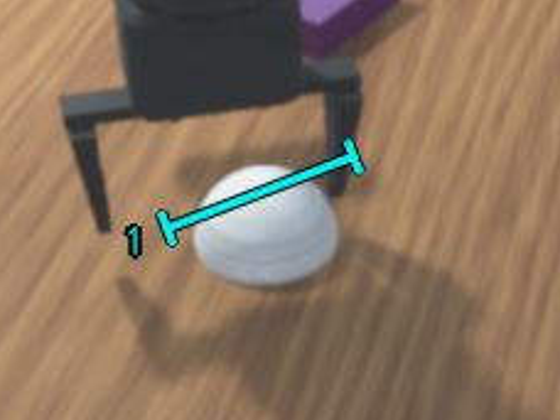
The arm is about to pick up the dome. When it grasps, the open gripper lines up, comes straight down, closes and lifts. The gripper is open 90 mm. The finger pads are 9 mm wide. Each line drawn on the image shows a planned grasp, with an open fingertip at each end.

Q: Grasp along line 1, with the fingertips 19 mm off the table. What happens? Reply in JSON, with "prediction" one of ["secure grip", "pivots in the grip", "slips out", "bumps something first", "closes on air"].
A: {"prediction": "slips out"}
